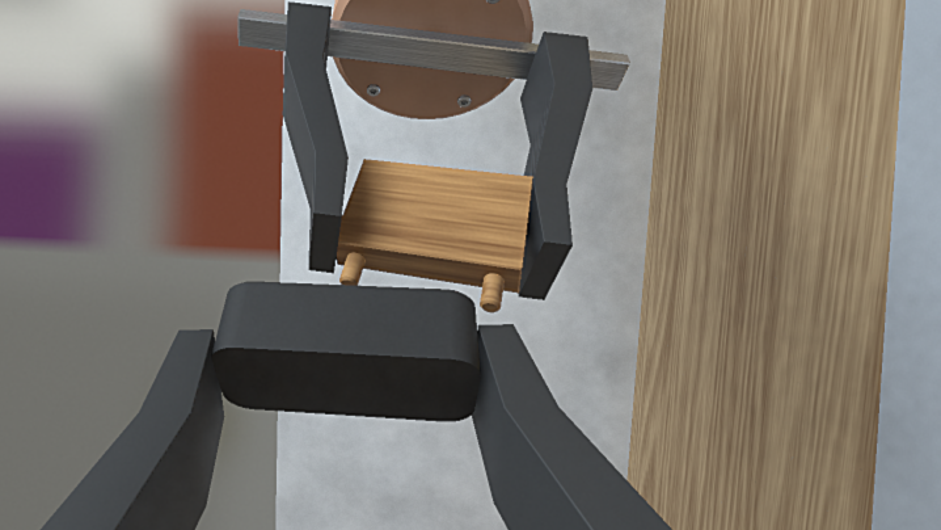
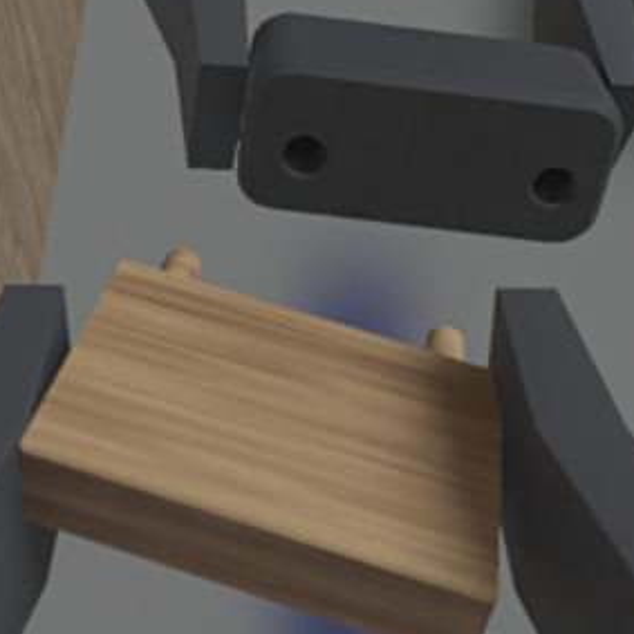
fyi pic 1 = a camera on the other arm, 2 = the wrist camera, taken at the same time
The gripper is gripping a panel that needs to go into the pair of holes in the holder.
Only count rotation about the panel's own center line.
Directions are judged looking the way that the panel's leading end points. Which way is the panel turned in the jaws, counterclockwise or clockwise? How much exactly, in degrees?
12° clockwise
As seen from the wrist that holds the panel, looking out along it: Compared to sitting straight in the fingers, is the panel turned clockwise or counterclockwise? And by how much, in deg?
12° clockwise
